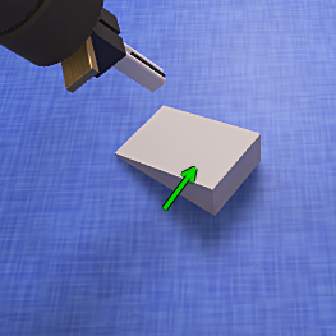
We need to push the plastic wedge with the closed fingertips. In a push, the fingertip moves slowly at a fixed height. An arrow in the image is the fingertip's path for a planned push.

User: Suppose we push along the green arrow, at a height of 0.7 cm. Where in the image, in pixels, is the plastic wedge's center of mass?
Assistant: [200, 157]

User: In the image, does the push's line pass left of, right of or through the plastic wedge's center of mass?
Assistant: Through it

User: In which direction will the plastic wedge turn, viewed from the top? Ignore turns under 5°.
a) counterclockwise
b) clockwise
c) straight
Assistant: c
